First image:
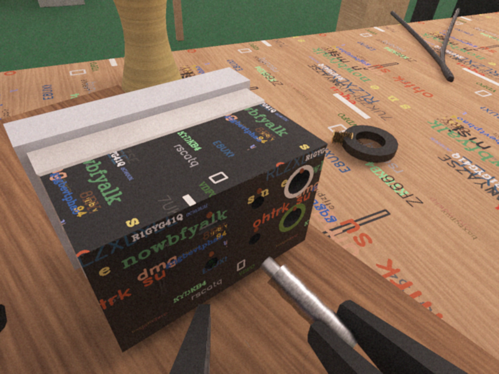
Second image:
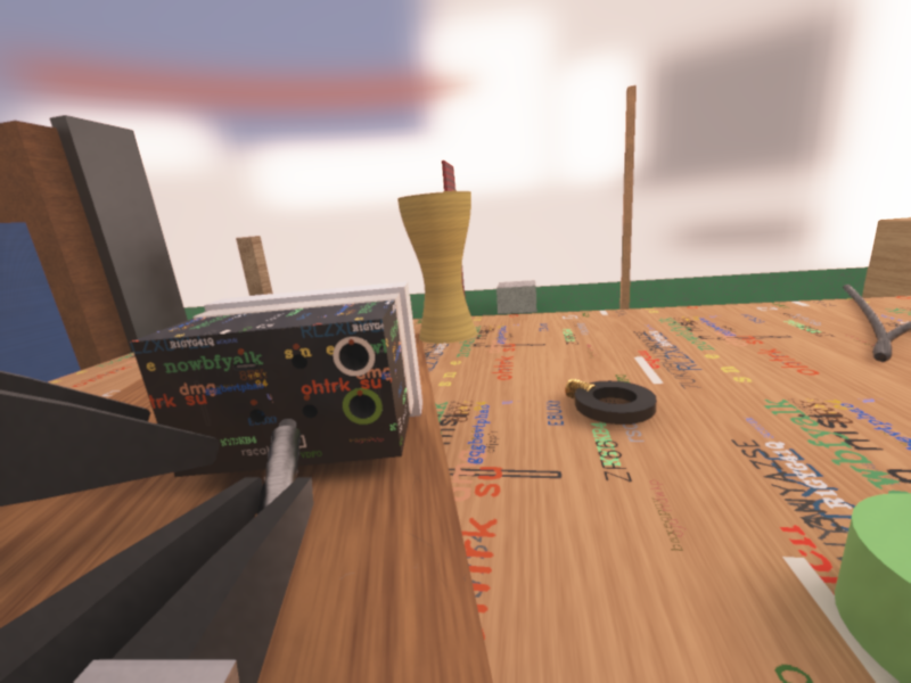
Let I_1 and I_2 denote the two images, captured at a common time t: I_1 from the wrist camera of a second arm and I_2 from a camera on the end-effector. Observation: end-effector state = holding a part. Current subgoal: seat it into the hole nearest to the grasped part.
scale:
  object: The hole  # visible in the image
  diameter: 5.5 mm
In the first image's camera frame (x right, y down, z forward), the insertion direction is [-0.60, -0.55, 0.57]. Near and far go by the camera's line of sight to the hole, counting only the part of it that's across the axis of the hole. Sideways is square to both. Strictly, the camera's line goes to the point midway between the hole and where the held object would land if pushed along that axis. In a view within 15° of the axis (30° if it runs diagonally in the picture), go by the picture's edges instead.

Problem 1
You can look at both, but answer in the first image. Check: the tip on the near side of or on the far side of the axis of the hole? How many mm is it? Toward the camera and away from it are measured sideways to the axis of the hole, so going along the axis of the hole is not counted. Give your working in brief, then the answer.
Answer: The first image: tip at (264, 261), hole at (254, 239)
The second image: tip at (288, 424), hole at (309, 411)
Let g be the gap along the axis, d the offset away from the first image's camera, and s the offset to the right in the first image
s ≈ -3.0 mm
In the first image it looks 8.1 mm out along the axis: 0.88 g + 0.48 d + 0.01 s = 8.1
In the second image it looks -3.3 mm across the axis (right is positive): 0.94 d + 0.34 s = -3.3
Solving: g = 10.6 mm, d = -2.4 mm
Answer: 2.4 mm to the near side
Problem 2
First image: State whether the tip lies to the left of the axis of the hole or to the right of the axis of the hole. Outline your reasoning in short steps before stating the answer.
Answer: Tip at (264, 261), hole at (254, 239)
Gap along the axis ≈ 10.6 mm
Pushed straight in, it lands at (246, 242)
Its miss has a component of 8.1 px left
Scale that way ≈ 2.69 px/mm
Offset = 8.1 / 2.69 = 3.0 mm
Answer: left
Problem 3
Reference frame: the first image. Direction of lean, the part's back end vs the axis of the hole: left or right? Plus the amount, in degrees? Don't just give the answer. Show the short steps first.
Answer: Tip at (264, 261)
30 mm back along its center line: (329, 326)
If it were straight, that would be at (326, 328)
The difference has a component of 4.0 px right
At about 3.18 px/mm, that's 4.0 / 3.18 = 1.3 mm
Its back end leans asin(1.3 / 30) = 2° that way, so its tip points left
Answer: 2 deg right
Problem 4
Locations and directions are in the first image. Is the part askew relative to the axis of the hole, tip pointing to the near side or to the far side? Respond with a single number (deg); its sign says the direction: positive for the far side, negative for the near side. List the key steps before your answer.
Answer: If it were straight, the part would be seen about 65° from end-on
It's seen about 85° from end-on
Its back end leans 85 - 65 = 20° to the far side, so its tip points to the near side
Answer: -20
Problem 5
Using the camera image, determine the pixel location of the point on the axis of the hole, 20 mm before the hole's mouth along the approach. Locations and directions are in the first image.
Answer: (290, 276)
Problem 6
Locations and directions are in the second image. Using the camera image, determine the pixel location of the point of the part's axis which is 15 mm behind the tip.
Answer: (283, 457)
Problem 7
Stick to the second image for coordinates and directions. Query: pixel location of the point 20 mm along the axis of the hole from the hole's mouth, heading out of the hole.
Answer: (289, 439)
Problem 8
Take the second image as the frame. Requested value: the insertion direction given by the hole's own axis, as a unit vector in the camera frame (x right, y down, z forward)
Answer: [-0.02, -0.28, 0.96]
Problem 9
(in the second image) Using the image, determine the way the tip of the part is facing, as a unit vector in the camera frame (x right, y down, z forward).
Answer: [-0.25, -0.52, 0.82]
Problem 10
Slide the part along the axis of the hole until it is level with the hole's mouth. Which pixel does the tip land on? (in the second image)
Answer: (299, 410)
